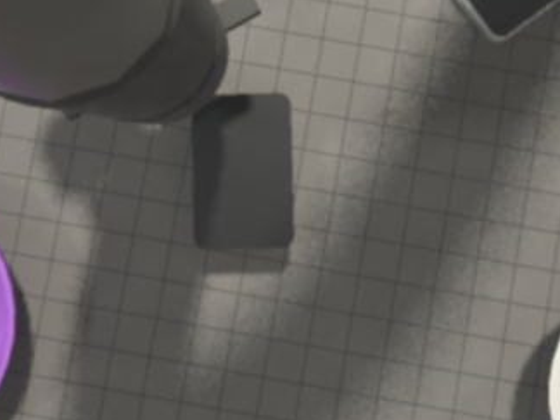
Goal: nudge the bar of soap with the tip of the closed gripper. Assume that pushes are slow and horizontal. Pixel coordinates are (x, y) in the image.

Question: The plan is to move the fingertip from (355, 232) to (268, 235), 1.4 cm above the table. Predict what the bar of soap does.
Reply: It slides, and turns clockwise by about 20° (seen from above).
